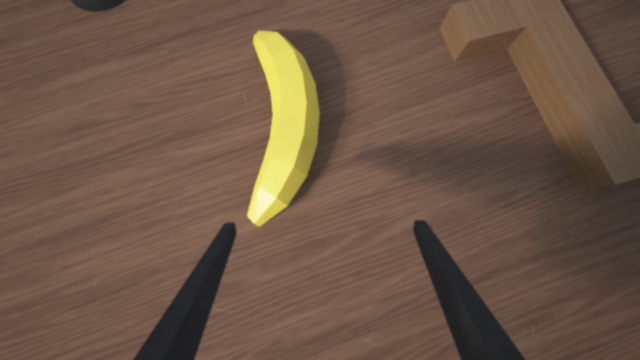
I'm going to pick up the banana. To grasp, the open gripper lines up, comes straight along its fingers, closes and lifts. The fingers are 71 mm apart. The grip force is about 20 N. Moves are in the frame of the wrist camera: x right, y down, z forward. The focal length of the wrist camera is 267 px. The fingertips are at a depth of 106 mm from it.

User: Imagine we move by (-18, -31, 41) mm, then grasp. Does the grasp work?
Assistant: No

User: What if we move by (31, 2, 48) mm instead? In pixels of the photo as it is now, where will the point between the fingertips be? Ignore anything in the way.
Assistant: (377, 215)

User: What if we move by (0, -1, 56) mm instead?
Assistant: (322, 208)
